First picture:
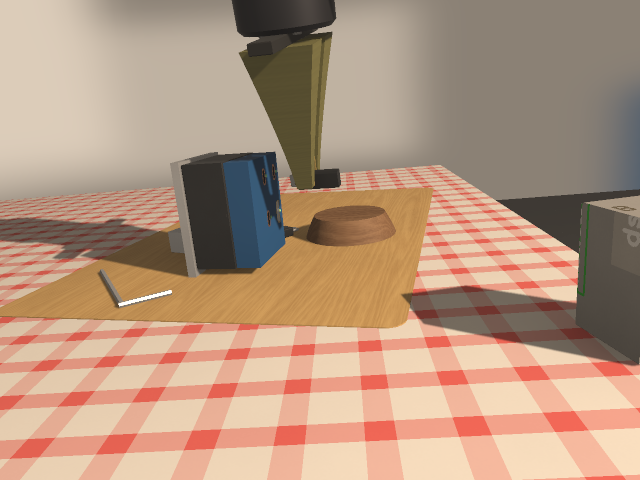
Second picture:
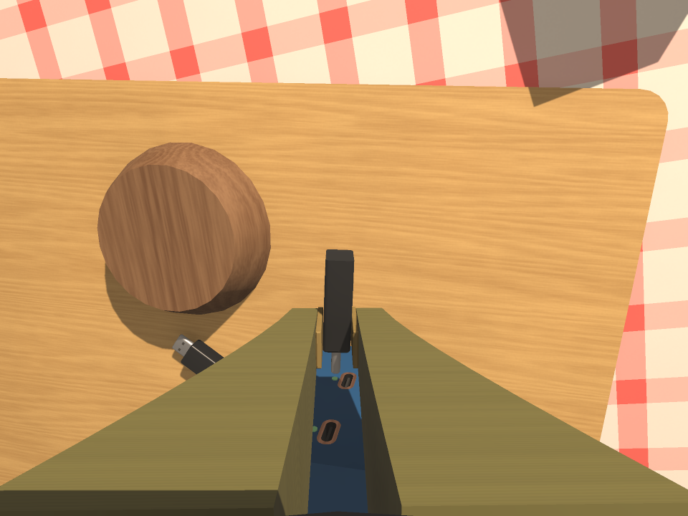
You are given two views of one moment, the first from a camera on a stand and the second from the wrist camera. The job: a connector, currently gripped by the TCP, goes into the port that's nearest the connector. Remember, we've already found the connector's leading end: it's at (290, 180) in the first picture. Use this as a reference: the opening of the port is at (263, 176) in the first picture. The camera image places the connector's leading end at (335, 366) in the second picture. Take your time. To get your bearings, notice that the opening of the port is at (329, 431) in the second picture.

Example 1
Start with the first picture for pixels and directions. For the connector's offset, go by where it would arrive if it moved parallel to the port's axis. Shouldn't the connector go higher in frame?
Yes
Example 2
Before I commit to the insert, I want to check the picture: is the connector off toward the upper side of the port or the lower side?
It's off toward the lower side in the picture.
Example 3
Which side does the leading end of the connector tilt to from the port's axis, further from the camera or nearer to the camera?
further
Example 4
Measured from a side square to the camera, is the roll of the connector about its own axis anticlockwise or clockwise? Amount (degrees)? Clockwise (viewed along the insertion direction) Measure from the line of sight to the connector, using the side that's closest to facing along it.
Can't tell exactly from this view: probably between 4° anticlockwise and 41° anticlockwise. A closer look or another angle would help.
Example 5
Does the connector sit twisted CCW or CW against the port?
It sits twisted 12° CCW.
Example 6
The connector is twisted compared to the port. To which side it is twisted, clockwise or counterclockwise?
Counterclockwise
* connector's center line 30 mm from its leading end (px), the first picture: (335, 178)
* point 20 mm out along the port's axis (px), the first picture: (292, 175)
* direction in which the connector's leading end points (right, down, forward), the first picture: [-0.96, 0.03, 0.27]
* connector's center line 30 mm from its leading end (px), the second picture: (339, 263)
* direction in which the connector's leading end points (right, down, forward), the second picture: [-0.04, 0.96, 0.28]
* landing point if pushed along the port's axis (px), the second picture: (335, 424)
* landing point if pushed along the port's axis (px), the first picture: (264, 182)
